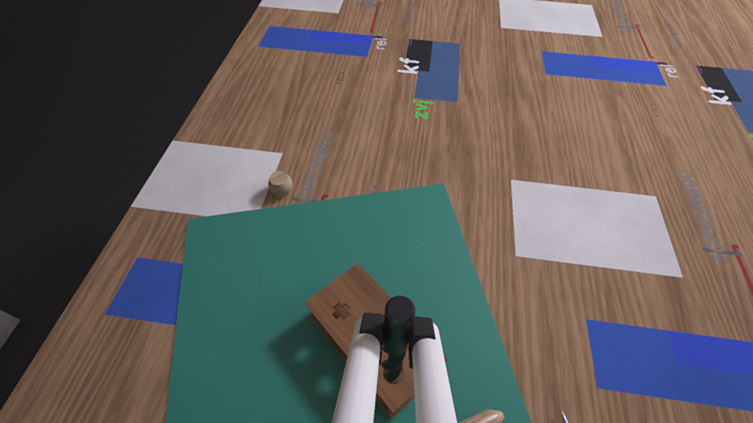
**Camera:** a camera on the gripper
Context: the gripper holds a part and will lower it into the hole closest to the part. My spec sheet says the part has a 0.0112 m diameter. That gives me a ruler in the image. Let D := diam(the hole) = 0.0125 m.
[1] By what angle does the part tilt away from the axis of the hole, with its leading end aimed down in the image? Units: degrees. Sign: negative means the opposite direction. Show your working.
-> Leading end at (391,371)
50 mm back along its center line: (395,343)
If it were straight, that would be at (395,343)
The difference has a component of 0.0 px down in the image
At about 2.24 px/mm, that's 0.0 / 2.24 = 0.0 mm
Its top leans asin(0.0 / 50) = 0° that way
Answer: 0

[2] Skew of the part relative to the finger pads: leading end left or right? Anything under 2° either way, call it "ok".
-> ok

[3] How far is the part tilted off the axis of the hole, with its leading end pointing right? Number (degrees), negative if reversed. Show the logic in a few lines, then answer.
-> Leading end at (391,371)
50 mm back along its center line: (395,343)
If it were straight, that would be at (395,343)
The difference has a component of 0.0 px right
At about 2.24 px/mm, that's 0.0 / 2.24 = 0.0 mm
Its top leans asin(0.0 / 50) = 0° that way
Answer: 0

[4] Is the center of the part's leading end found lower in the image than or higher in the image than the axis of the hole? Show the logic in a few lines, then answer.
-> Leading end at (391,371), hole at (393,373)
Gap along the axis ≈ 15.1 mm
Pushed straight in, it lands at (390,378)
Its miss has a component of 4.9 px down in the image
Scale that way ≈ 1.79 px/mm
Offset = 4.9 / 1.79 = 2.7 mm
Answer: lower
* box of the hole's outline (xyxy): [383, 362, 404, 384]
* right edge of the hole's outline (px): (404,373)
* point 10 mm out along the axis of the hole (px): (394,368)
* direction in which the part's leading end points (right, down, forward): [-0.01, 0.57, 0.82]
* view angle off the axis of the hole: 14°
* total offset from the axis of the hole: 3.5 mm
